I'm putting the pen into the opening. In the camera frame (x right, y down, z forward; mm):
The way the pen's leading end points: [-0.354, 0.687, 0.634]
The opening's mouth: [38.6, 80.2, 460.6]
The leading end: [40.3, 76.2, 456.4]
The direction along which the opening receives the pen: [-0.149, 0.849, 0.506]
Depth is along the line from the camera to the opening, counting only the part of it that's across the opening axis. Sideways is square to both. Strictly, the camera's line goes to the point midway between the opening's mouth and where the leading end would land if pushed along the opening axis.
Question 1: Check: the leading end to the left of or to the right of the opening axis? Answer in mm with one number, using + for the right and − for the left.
1.2
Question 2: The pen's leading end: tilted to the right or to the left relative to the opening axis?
left
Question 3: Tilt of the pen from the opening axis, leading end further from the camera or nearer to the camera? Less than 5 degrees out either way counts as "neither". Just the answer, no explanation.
further
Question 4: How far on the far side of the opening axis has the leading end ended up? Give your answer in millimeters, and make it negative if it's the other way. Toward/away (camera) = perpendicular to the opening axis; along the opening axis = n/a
-1.2
